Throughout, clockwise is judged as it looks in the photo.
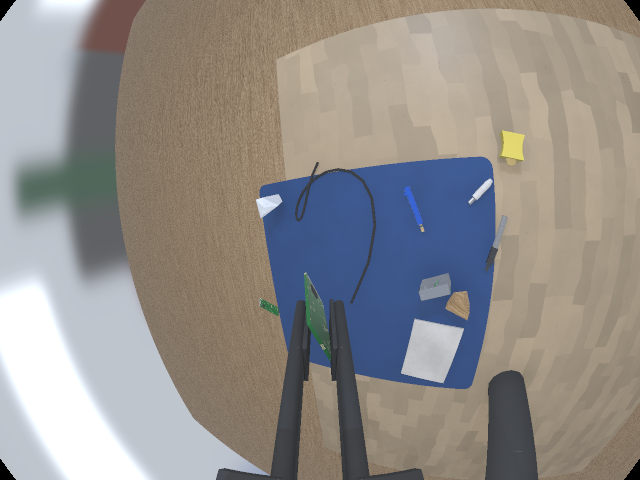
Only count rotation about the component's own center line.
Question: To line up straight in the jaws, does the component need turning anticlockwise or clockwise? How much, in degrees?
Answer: 25° clockwise

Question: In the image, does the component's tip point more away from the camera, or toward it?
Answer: away
